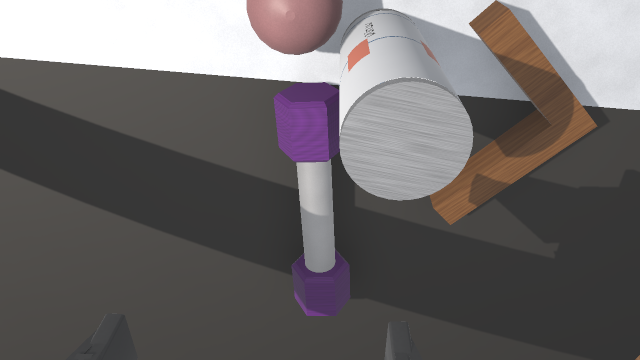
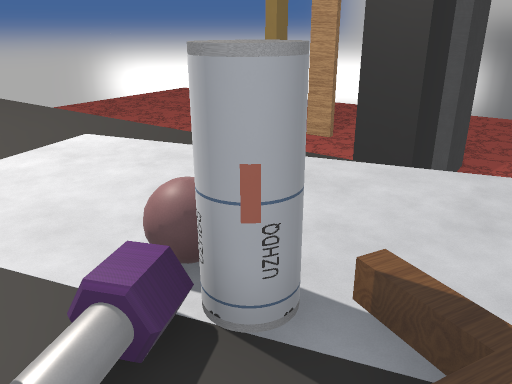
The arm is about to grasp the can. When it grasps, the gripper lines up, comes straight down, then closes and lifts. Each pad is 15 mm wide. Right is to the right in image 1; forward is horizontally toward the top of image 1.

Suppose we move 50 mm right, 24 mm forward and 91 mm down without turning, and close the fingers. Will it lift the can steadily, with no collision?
Yes.

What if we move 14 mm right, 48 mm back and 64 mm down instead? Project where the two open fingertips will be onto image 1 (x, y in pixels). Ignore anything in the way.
(239, 294) and (397, 298)

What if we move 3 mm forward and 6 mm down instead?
(137, 311) and (384, 318)

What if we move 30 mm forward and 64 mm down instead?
(183, 137) and (377, 140)

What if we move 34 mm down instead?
(170, 256) and (377, 260)

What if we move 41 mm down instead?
(176, 243) and (376, 247)

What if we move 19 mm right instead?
(200, 338) and (457, 345)

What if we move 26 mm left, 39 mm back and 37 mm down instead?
(124, 326) and (303, 331)
